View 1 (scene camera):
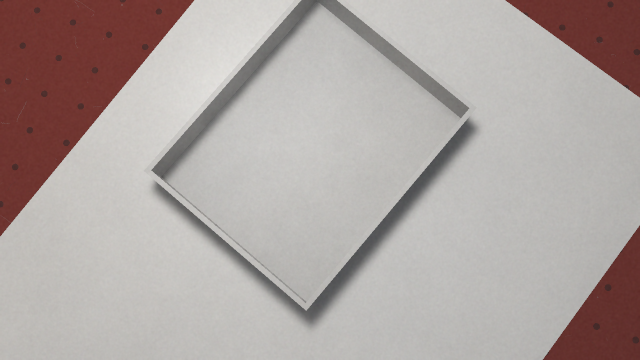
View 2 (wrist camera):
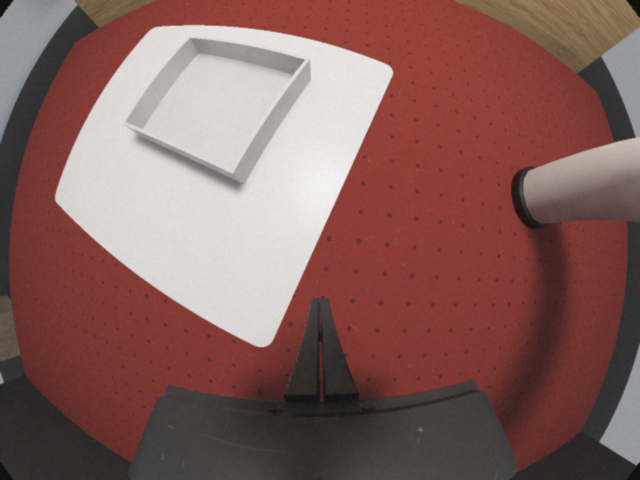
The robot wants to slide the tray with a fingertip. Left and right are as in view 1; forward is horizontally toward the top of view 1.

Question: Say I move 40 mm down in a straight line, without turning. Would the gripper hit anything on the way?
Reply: No.
